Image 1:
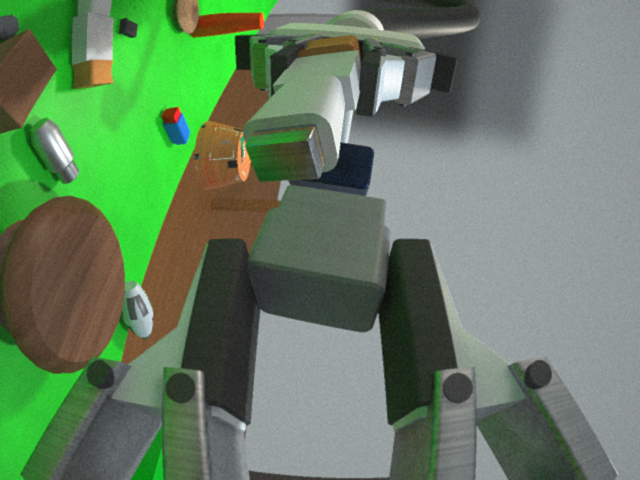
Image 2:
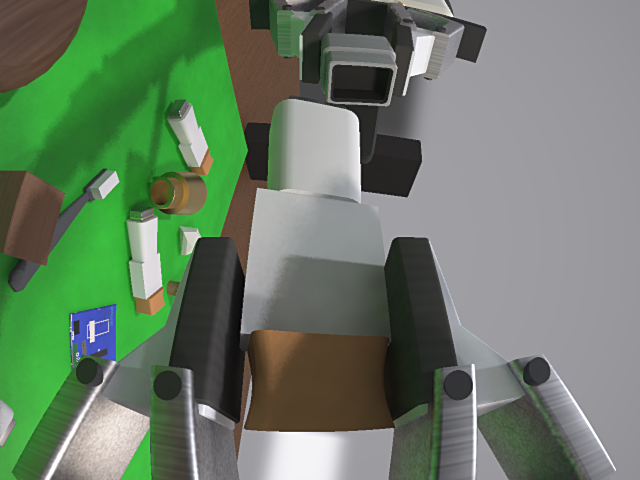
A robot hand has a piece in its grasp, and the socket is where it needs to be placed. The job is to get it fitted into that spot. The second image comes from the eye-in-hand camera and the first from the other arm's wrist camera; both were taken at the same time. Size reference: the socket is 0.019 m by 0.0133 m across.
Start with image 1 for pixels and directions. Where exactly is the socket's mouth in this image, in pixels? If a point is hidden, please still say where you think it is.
(335, 217)

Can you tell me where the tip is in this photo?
(281, 162)

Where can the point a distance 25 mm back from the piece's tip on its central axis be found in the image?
(303, 117)

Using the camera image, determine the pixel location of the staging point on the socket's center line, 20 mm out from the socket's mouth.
(348, 168)

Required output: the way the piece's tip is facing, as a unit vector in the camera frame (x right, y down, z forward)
[-0.19, 0.76, -0.62]

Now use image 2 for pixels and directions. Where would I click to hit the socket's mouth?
(361, 84)

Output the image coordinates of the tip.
(313, 115)

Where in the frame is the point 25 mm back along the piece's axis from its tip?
(313, 167)

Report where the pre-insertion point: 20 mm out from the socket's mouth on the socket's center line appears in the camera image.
(369, 117)

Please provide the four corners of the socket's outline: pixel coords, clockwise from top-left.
(335, 67), (390, 70), (384, 101), (332, 99)

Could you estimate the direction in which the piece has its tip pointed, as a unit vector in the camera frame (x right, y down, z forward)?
[-0.01, -0.85, 0.53]

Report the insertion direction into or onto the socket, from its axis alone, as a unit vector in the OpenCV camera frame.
[-0.04, -0.84, 0.53]

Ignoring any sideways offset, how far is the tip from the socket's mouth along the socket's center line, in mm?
11.3 mm

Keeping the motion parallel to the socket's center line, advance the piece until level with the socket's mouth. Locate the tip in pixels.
(312, 97)

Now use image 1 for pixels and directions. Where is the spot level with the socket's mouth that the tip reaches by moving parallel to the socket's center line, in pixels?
(267, 190)

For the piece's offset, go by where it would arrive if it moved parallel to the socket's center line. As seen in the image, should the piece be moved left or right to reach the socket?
Right

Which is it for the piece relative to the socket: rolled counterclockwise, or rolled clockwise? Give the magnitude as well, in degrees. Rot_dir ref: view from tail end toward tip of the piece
Clockwise, 12°

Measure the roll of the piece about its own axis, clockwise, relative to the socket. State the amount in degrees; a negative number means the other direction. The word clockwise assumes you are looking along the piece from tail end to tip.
12

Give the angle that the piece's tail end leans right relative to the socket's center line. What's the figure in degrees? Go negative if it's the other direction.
-1

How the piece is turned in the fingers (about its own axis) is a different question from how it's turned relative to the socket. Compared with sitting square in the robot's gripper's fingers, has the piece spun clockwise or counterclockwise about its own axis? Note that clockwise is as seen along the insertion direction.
Clockwise

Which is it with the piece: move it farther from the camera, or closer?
Move it farther from the camera, 0.7 mm.

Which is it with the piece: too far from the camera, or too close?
Too close to the camera, 0.7 mm.

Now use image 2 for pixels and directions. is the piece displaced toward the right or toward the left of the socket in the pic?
toward the left

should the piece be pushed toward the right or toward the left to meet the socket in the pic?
toward the right
